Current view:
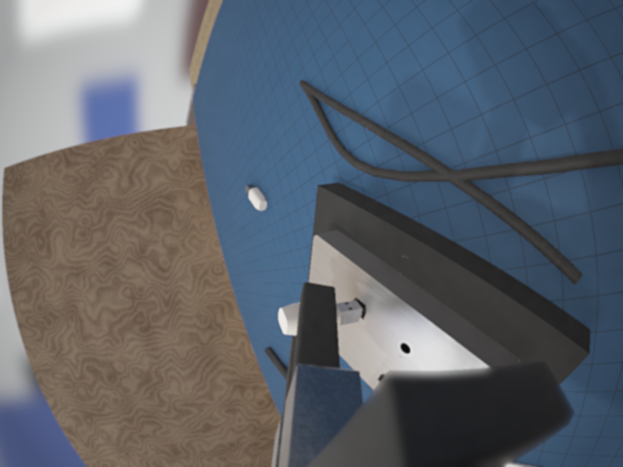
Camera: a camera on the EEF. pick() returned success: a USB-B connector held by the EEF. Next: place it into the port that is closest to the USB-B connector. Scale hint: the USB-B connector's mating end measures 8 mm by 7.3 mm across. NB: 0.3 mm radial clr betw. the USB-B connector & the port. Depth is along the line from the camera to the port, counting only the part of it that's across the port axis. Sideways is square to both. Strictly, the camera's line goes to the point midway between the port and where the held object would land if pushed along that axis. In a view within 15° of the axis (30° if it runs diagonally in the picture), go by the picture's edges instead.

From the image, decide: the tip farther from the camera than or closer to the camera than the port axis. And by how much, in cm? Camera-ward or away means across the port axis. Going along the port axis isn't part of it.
closer, 0.07 cm
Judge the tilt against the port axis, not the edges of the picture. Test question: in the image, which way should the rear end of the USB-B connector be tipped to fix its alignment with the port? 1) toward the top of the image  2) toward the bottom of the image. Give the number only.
2
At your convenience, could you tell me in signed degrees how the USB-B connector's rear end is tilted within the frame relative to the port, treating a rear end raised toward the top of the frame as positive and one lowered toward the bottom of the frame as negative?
+15°
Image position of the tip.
(357,310)
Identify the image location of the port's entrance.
(359,307)
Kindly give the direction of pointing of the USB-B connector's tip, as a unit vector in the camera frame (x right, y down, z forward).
[0.91, 0.00, 0.41]
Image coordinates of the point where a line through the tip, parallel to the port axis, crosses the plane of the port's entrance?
(360,308)
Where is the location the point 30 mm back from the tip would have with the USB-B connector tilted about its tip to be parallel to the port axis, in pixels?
(300,338)
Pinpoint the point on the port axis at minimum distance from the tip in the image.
(355,309)
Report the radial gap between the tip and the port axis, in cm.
0.08 cm
